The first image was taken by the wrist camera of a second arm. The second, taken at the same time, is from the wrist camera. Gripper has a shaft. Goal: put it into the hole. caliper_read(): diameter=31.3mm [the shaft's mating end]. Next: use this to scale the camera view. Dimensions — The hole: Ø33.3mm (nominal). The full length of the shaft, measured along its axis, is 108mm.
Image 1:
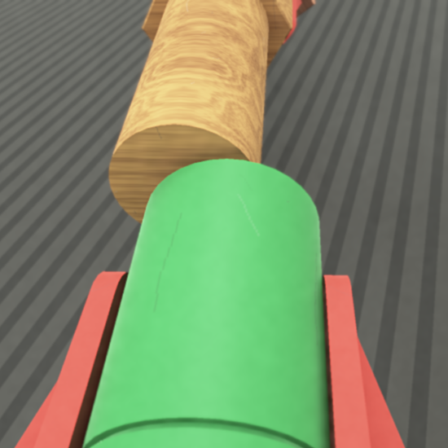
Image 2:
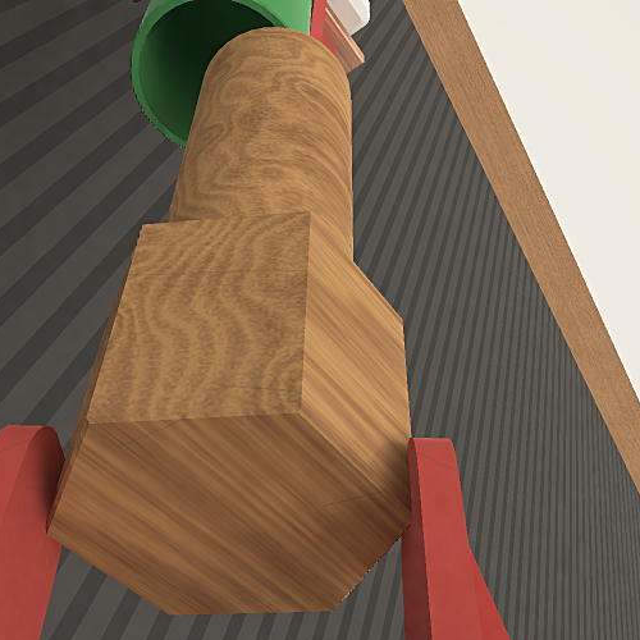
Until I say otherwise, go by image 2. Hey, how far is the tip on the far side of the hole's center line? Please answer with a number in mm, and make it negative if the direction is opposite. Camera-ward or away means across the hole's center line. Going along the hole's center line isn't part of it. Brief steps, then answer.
Image 2: tip at (275, 101), hole at (217, 79)
Image 1: tip at (184, 187), hole at (232, 226)
Let g be the gap along the axis, d the offset away from image 2's camera, and s the offset to the right in image 2
s ≈ 12.7 mm
In image 2 it looks 1.2 mm out along the axis: 0.44 g + 0.9 d - 0.07 s = 1.2
In image 1 it looks 7.1 mm out along the axis: 0.71 g - 0.58 d + 0.39 s = 7.1
Solving: g = 3.5 mm, d = 0.6 mm
Answer: 0.6
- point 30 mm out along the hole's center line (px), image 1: (241, 141)
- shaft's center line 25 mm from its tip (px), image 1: (198, 118)
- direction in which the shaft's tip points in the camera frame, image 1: [-0.03, 0.73, -0.69]
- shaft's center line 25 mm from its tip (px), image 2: (268, 164)
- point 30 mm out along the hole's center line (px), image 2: (200, 152)
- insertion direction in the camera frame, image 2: [0.05, -0.70, 0.72]
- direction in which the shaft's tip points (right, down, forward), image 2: [0.05, -0.70, 0.72]
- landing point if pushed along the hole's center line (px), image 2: (276, 94)
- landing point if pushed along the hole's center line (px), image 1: (182, 198)
